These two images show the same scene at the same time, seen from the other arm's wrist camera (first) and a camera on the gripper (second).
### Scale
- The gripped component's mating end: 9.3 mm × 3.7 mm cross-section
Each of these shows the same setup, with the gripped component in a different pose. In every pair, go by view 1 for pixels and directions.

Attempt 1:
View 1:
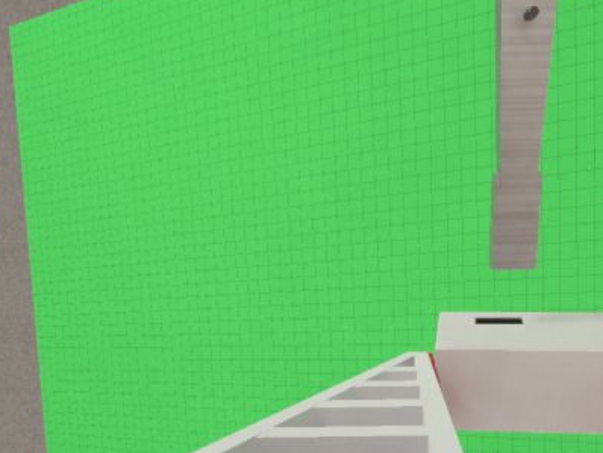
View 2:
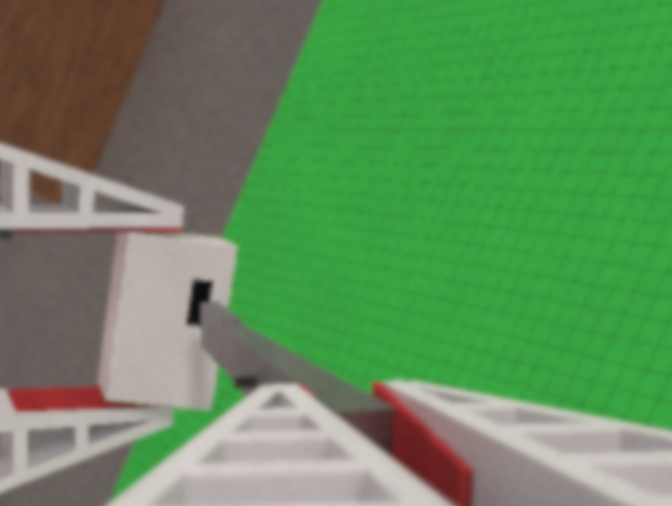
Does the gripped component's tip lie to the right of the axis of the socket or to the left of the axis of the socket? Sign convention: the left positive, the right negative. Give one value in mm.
-2
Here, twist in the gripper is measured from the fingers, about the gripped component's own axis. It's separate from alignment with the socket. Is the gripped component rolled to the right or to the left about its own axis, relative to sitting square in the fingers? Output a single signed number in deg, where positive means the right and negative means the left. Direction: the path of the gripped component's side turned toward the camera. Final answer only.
0
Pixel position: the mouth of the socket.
[498, 320]

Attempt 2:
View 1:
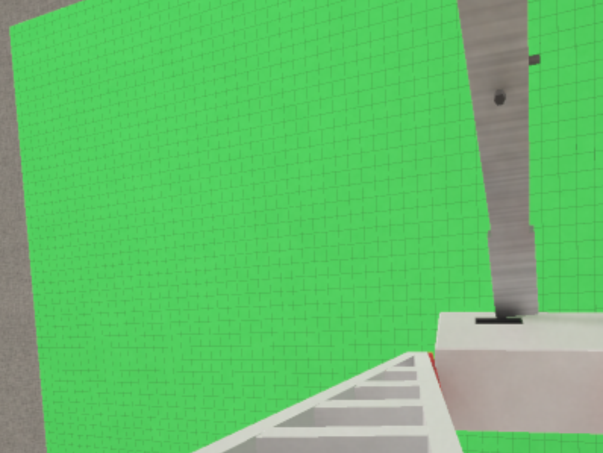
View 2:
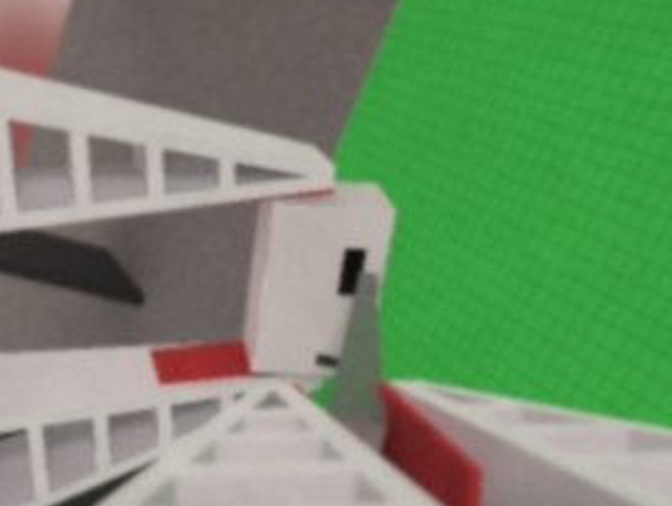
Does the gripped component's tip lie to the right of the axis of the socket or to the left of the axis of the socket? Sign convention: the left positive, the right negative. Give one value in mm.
-4
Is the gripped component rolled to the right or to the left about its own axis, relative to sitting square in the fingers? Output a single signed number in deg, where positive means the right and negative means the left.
-10
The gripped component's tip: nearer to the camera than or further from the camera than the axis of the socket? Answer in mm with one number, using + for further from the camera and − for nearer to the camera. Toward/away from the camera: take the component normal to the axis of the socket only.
3
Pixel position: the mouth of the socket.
[498, 320]

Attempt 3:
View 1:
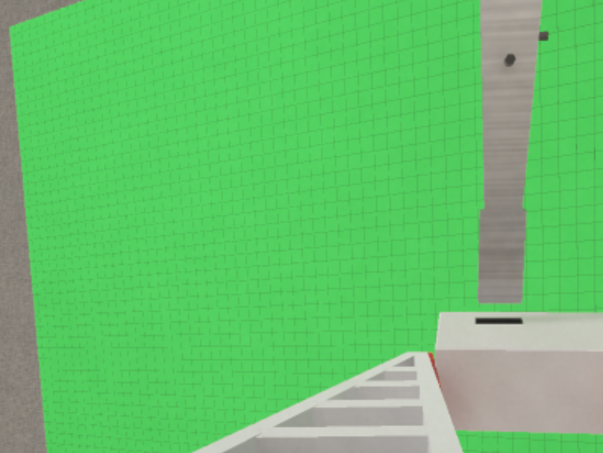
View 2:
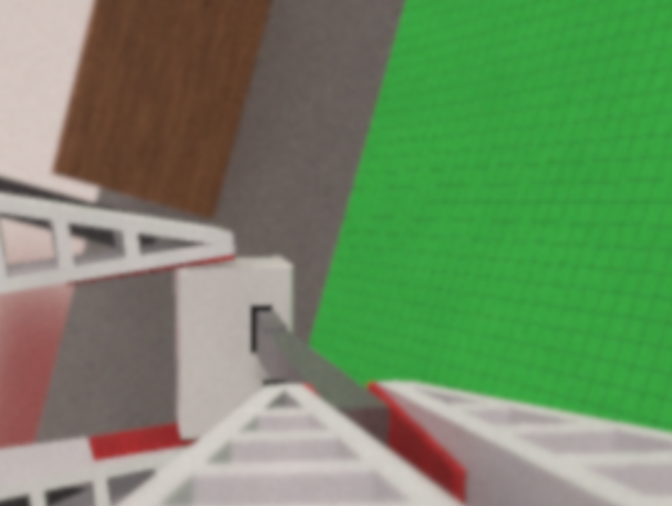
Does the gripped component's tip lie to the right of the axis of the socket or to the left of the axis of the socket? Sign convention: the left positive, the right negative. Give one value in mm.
0
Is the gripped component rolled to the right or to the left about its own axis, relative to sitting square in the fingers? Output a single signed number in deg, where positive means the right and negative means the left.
0
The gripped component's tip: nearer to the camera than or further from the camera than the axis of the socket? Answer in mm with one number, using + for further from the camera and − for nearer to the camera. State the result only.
0
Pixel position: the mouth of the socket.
[498, 320]

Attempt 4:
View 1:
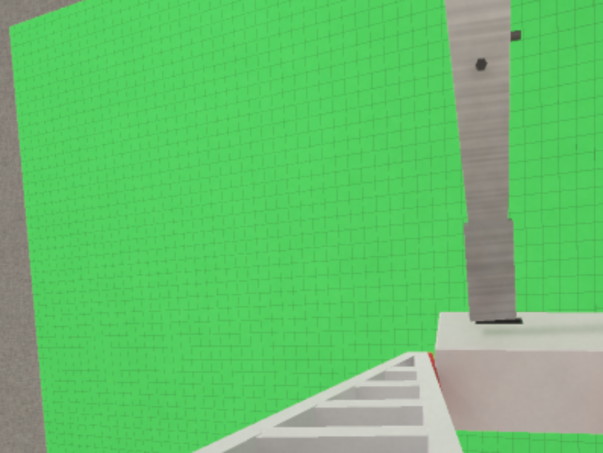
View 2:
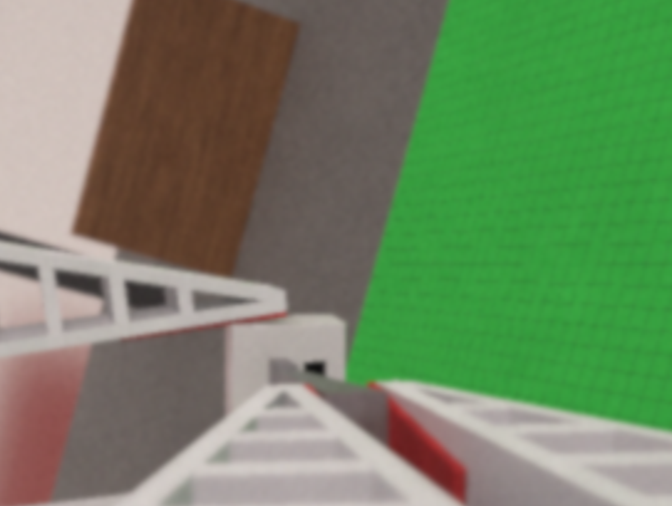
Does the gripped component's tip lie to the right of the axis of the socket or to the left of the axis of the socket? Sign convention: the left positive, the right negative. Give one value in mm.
1
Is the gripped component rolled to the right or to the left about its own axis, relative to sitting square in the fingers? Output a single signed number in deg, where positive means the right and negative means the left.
0
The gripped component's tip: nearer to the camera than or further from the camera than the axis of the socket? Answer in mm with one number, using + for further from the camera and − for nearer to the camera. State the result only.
-8
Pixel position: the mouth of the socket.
[498, 320]

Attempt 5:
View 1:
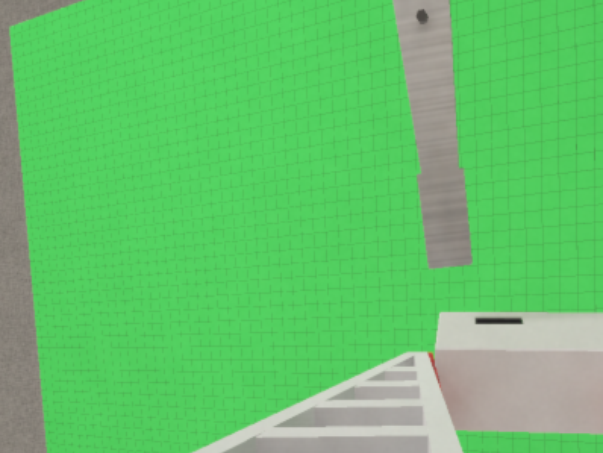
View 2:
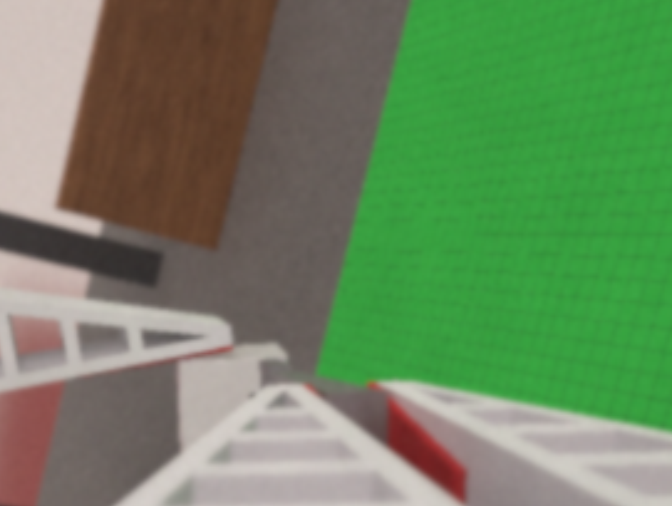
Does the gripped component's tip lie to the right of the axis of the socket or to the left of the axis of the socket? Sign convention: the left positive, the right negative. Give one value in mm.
10
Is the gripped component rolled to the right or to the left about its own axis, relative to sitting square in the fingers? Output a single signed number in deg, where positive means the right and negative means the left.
0
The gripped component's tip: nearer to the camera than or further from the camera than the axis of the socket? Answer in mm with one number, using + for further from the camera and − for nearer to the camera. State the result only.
0
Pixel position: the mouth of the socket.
[498, 320]
